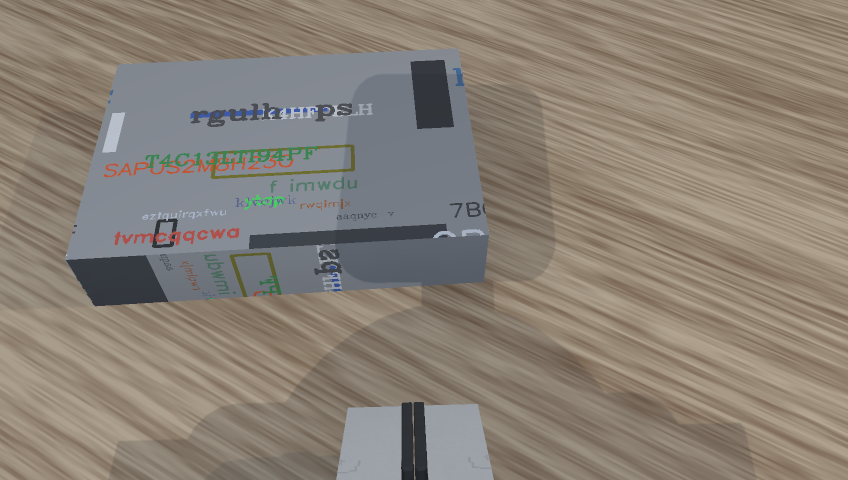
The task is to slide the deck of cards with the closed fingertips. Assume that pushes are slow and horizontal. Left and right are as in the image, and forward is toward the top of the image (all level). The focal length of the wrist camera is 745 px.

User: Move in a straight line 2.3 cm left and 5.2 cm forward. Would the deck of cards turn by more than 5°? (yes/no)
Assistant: no
